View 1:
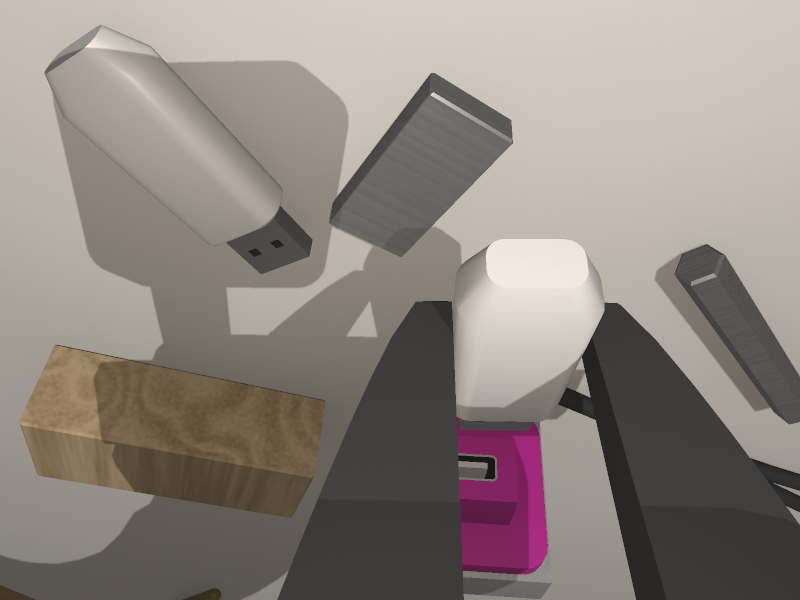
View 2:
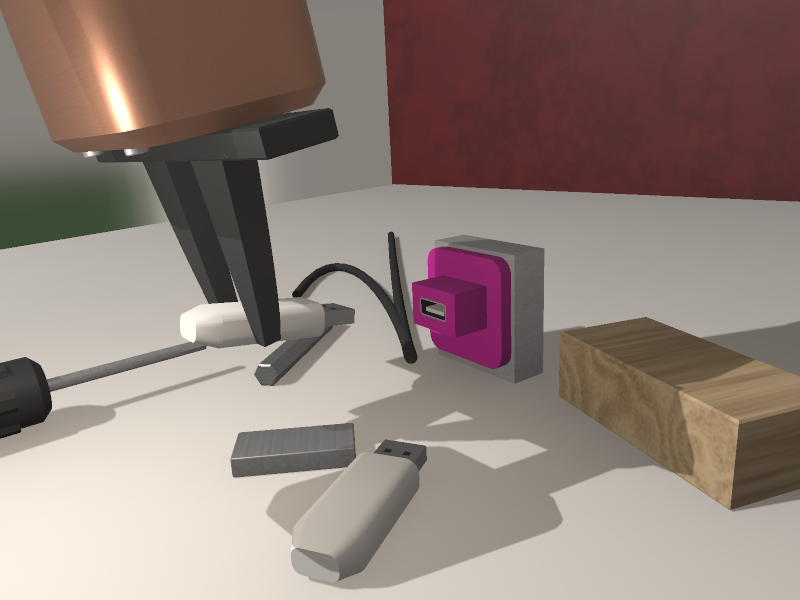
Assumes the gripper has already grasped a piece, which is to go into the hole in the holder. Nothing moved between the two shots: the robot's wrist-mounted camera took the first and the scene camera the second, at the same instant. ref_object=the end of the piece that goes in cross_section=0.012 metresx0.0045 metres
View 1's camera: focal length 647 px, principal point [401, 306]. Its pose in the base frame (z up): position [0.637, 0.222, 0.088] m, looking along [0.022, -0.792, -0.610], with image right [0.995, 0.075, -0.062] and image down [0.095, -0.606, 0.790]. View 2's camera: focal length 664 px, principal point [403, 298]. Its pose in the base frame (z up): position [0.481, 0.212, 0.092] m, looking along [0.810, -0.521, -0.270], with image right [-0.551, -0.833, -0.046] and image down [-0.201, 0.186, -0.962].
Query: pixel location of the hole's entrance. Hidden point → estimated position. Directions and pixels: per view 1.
[466, 466]
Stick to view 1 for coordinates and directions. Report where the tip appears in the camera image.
[493, 418]
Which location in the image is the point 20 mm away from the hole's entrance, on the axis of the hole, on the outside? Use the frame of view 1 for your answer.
[475, 424]
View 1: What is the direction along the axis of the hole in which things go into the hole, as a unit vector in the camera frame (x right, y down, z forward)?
[-0.01, 0.61, 0.79]
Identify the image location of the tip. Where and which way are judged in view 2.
[344, 313]
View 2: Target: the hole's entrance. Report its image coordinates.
[432, 309]
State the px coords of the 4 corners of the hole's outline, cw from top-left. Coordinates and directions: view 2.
[421, 298], [444, 305], [445, 320], [421, 312]
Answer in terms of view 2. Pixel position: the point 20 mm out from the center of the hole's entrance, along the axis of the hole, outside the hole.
[385, 322]
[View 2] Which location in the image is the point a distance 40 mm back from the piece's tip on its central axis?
[221, 324]
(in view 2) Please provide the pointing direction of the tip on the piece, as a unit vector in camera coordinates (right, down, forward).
[0.78, -0.07, 0.63]
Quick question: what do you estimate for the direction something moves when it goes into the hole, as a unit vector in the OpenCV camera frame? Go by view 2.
[0.80, -0.20, 0.57]
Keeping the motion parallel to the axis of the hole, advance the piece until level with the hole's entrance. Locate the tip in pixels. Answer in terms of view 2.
[429, 291]
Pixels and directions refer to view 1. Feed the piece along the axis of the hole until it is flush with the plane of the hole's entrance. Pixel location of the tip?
[474, 492]
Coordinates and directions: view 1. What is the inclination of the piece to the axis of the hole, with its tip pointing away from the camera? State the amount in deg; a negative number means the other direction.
+8
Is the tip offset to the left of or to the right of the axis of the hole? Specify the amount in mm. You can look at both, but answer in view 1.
right, 3.0 mm
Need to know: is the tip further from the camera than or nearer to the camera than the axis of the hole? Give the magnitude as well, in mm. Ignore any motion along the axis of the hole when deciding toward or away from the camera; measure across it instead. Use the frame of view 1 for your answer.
nearer, 5.4 mm
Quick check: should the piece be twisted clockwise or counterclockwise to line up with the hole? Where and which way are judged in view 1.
clockwise
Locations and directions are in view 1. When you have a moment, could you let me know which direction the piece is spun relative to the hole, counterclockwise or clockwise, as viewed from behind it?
Counterclockwise
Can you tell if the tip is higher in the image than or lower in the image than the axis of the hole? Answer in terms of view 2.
higher
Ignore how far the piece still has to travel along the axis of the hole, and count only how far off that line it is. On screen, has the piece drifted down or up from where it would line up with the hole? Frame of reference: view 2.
Up
